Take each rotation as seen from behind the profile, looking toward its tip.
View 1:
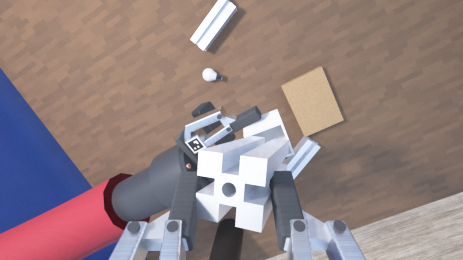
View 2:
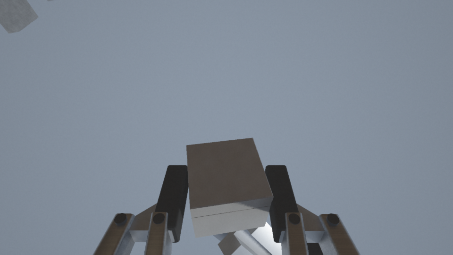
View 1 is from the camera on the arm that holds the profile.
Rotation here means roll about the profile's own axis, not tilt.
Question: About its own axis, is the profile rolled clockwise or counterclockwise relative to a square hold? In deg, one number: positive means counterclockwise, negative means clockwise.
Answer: -5
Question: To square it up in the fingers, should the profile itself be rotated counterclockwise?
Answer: yes
